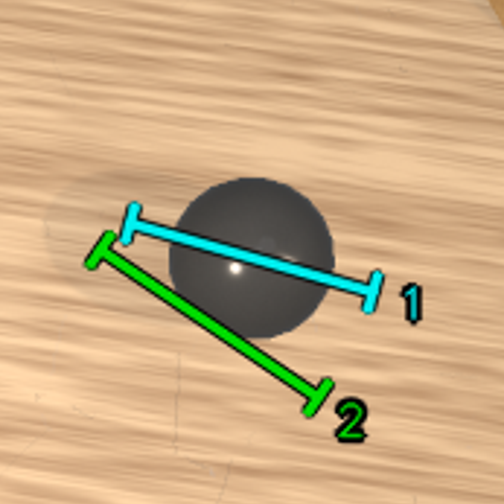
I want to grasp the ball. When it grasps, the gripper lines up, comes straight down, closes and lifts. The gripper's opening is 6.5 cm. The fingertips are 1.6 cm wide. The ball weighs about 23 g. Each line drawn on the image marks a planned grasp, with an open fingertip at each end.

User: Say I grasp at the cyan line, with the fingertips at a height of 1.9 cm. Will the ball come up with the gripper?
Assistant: Yes
